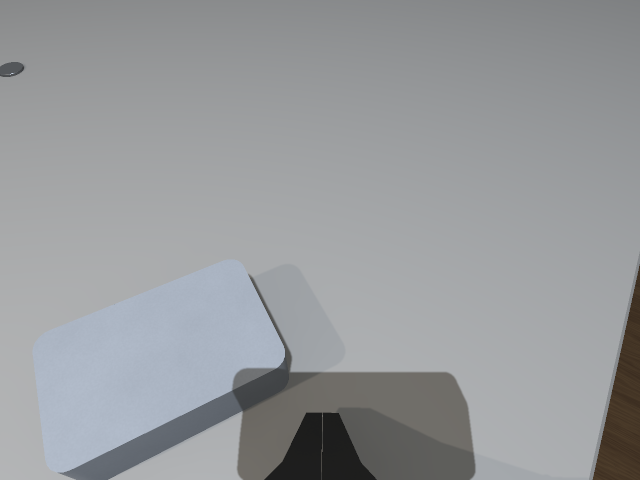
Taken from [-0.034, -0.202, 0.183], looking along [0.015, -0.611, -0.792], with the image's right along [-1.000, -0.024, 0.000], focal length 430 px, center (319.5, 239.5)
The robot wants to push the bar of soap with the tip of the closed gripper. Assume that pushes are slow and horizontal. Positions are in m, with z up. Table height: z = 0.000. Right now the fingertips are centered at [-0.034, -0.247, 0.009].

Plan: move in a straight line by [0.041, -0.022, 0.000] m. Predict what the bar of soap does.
It slides, and turns counterclockwise by about 15° (seen from above).
